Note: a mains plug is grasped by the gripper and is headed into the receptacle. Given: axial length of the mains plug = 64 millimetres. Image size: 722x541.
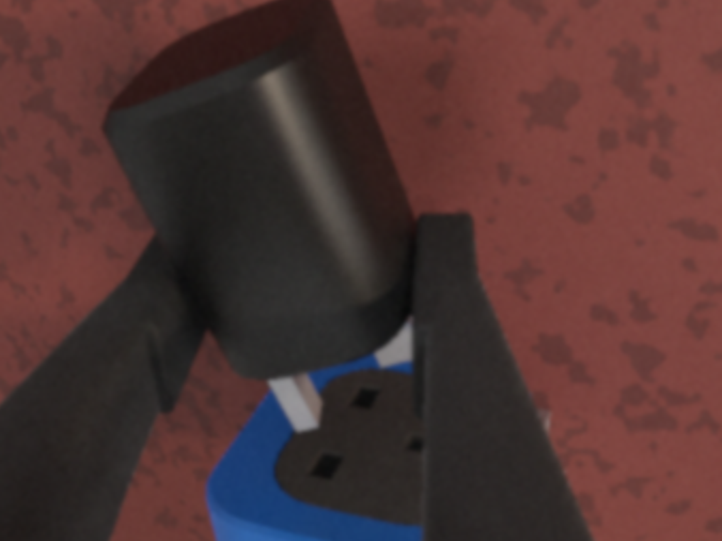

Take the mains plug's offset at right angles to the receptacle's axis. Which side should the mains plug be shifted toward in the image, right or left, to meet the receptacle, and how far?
Right, 4.4 mm
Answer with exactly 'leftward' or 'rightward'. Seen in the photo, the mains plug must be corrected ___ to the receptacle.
rightward
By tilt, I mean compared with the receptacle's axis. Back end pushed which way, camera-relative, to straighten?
Away from the camera.
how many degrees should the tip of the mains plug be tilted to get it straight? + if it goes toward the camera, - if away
+2°
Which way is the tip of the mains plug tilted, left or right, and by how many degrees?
Right, 18 degrees
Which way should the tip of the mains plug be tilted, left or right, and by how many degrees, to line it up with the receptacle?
Left, 18 degrees
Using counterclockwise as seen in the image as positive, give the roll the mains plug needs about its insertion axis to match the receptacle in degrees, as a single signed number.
-15
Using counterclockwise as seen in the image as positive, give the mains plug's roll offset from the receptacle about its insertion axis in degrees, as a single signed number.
15
